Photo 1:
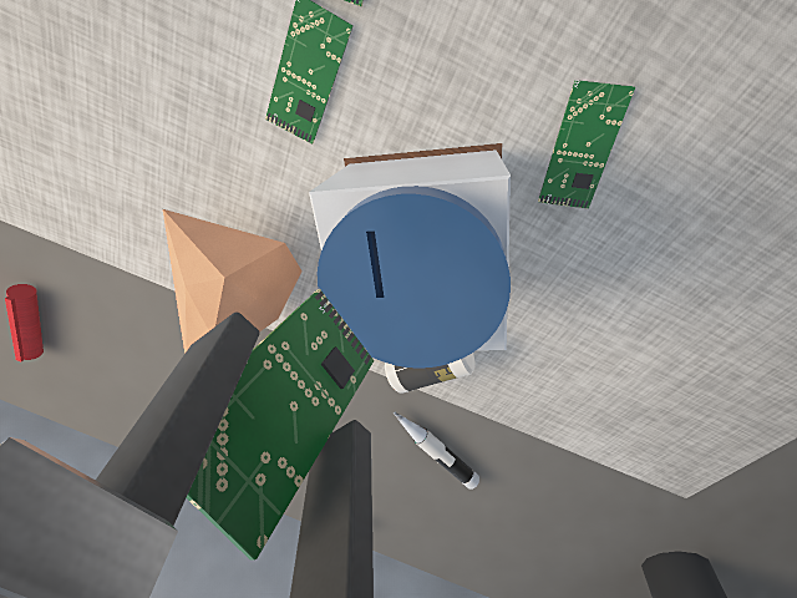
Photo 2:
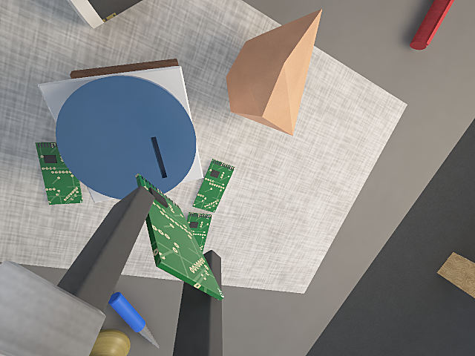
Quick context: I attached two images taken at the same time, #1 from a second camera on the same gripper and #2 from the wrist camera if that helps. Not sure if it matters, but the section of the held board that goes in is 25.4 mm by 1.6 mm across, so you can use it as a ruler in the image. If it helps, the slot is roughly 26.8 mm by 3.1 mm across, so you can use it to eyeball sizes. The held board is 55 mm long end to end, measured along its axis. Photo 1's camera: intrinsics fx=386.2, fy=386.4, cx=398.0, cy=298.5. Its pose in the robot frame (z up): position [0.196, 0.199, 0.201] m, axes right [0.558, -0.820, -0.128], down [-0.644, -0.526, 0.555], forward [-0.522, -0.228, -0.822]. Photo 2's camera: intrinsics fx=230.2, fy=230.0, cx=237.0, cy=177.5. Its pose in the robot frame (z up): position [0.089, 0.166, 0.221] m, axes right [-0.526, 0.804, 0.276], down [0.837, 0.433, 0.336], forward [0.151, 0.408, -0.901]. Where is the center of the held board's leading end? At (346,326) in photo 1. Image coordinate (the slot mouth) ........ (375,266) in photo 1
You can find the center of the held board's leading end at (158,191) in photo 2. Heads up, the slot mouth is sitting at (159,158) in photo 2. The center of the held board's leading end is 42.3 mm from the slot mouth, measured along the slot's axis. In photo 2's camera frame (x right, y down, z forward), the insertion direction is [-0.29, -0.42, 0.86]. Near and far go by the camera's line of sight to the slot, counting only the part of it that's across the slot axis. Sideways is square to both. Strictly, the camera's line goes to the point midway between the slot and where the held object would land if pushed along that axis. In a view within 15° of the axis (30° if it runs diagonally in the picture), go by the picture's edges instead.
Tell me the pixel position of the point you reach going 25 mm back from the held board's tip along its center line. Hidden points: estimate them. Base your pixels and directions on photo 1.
(299,385)
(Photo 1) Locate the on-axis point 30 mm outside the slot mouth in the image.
(356,305)
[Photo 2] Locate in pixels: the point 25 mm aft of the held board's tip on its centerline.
(170,221)
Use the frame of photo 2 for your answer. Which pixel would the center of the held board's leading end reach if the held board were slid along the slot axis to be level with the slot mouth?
(159,159)
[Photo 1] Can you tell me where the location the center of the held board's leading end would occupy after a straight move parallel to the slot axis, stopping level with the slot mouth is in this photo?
(375,264)
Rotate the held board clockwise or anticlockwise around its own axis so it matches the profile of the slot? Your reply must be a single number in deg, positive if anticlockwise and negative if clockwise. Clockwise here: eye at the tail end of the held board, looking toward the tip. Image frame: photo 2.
-29
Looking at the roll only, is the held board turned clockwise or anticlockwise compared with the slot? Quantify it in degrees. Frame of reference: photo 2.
29° anticlockwise
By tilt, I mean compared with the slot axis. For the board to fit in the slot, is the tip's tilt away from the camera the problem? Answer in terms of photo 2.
Yes
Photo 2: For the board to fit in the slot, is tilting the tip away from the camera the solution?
No
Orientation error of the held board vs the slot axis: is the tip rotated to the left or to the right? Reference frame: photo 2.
Left
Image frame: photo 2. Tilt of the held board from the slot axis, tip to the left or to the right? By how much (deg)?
9° left
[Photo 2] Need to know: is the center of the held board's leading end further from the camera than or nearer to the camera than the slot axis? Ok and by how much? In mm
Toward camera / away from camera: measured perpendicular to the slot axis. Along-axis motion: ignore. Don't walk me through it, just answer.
0.5 mm further
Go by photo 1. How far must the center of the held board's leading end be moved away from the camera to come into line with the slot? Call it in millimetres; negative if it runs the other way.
0.4
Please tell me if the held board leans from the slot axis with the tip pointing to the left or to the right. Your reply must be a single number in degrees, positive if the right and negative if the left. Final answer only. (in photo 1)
9
